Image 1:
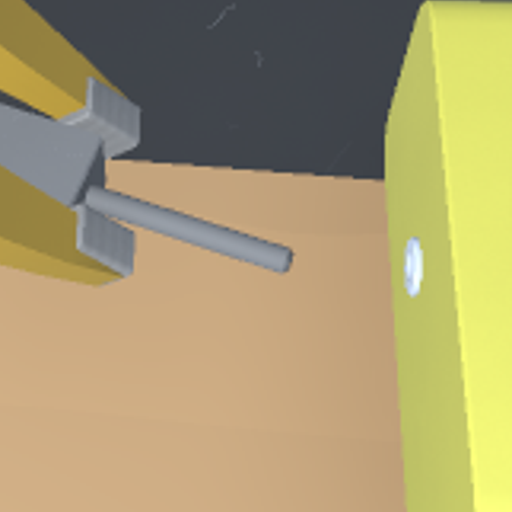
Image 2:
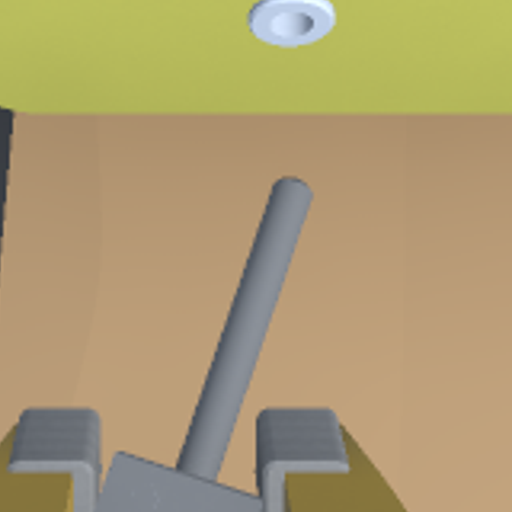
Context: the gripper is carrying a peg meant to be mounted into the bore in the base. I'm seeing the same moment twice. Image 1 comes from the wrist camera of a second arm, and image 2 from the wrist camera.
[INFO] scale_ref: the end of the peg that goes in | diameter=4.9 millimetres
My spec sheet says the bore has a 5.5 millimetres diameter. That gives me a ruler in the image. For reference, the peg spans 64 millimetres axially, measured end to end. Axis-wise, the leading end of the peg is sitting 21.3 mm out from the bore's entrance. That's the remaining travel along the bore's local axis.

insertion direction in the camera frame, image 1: [1.00, 0.03, -0.04]
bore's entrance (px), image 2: (291, 24)
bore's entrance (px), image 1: (409, 266)
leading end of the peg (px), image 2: (295, 184)
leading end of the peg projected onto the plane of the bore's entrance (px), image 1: (409, 266)
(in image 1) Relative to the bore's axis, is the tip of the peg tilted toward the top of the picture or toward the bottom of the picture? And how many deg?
16 deg down
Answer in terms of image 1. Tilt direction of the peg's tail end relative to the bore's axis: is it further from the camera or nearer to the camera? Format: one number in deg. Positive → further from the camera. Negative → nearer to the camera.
9
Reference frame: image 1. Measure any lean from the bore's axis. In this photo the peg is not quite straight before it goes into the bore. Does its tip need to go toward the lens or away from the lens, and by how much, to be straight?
Away from the lens, 9°
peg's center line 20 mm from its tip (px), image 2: (243, 335)
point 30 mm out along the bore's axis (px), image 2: (296, 251)
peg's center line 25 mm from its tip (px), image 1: (161, 220)
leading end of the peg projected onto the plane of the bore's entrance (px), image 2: (291, 24)
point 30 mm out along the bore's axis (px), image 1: (242, 260)
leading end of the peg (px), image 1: (290, 262)
